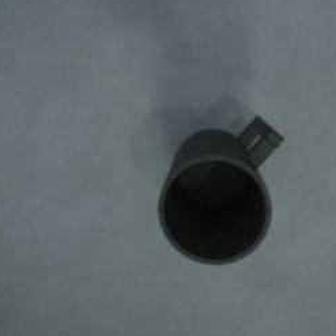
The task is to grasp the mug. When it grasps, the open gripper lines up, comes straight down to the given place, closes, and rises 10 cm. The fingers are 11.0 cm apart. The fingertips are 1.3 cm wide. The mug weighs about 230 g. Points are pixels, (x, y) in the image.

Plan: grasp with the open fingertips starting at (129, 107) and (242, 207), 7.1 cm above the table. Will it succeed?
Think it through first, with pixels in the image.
Way in: a finger hits the mug at (262, 228).
Answer: No
